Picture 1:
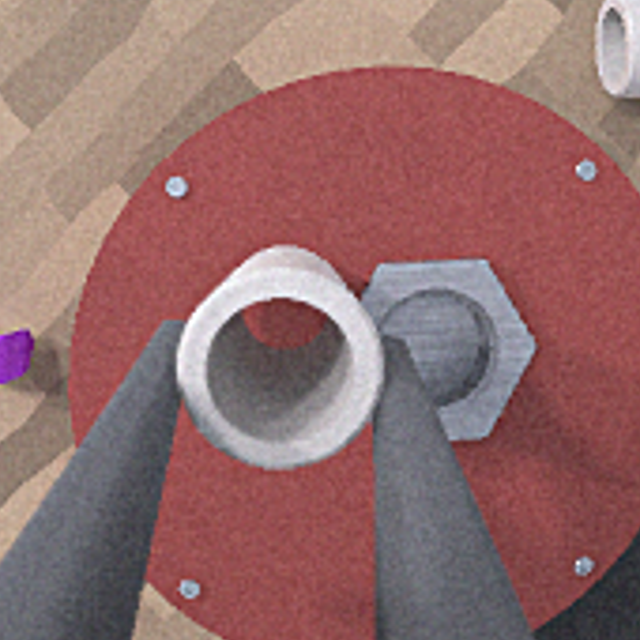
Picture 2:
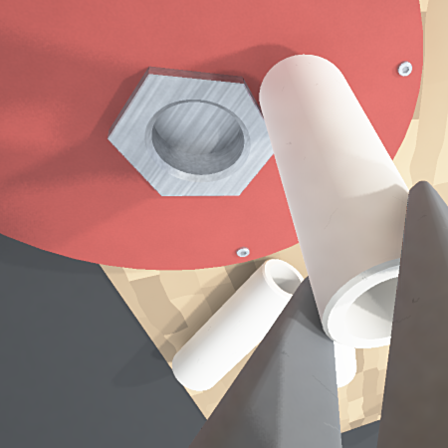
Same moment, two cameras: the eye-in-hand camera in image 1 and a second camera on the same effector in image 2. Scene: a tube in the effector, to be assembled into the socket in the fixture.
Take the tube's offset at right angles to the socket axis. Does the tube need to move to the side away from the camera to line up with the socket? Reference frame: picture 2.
Yes

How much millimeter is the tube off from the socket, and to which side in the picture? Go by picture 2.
37.1 mm to the right

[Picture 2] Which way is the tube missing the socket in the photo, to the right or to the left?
It's missing it to the right.

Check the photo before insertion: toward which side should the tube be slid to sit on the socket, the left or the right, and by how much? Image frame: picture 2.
The left, 37.1 mm
